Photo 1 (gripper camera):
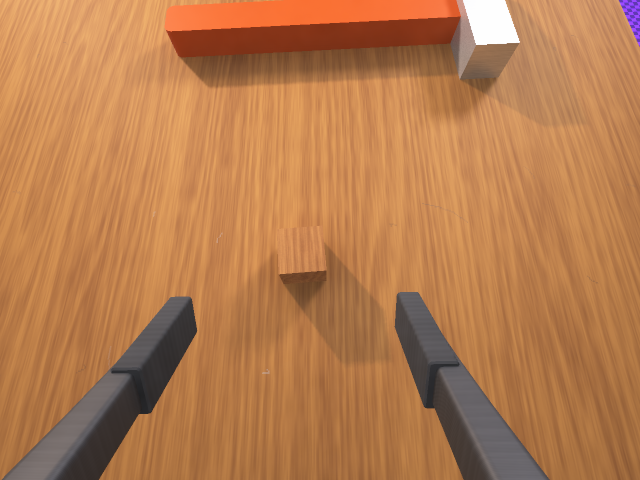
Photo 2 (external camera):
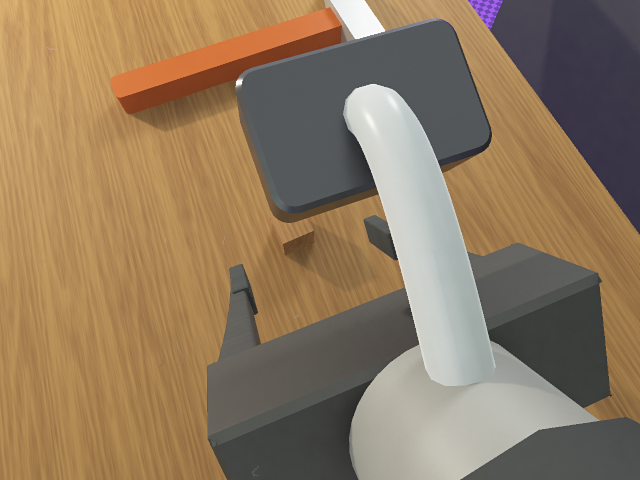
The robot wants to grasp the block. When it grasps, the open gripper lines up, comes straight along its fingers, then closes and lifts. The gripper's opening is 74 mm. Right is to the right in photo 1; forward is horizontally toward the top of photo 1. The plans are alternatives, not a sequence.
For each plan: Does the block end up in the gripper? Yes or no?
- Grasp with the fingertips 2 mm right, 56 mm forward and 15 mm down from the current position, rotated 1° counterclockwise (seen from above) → No
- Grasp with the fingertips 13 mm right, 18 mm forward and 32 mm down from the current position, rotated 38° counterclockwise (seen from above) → No
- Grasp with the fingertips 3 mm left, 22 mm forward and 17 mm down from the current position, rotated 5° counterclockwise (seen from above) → No
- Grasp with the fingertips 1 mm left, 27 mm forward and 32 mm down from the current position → Yes
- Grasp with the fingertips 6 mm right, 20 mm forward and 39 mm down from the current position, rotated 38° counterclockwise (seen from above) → No
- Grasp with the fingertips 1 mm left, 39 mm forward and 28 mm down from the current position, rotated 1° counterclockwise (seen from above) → Yes
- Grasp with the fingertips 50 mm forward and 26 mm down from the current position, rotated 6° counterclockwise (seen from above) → Yes
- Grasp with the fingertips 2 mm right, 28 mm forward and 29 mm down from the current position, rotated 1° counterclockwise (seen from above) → Yes
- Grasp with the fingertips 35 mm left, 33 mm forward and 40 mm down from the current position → No
